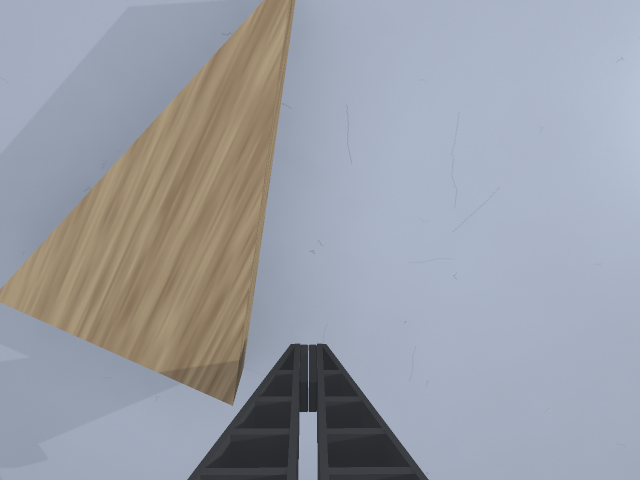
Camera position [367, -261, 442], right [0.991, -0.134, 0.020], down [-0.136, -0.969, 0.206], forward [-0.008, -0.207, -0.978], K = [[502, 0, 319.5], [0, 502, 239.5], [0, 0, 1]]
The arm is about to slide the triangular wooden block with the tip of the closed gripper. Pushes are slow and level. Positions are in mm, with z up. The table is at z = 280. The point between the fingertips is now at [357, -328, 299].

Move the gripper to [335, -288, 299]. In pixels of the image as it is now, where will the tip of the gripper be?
[215, 242]

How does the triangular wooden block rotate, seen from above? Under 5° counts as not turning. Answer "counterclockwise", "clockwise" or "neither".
neither

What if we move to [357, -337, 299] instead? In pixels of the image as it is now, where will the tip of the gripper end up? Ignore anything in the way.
[312, 384]
